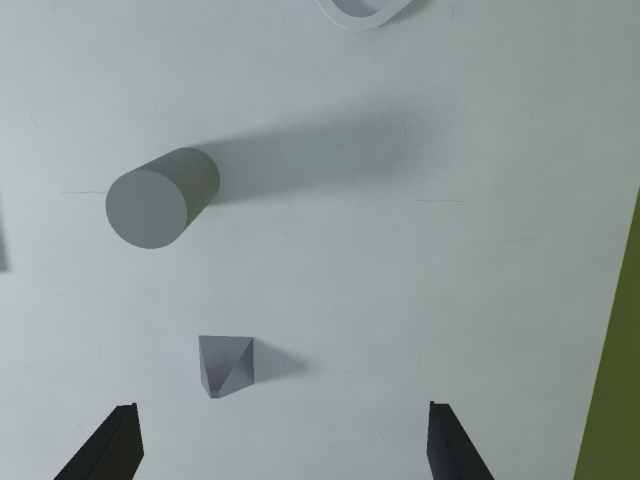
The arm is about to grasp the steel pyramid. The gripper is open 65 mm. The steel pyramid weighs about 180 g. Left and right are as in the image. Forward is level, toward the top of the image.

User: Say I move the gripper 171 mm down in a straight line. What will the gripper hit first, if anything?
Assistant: Nothing
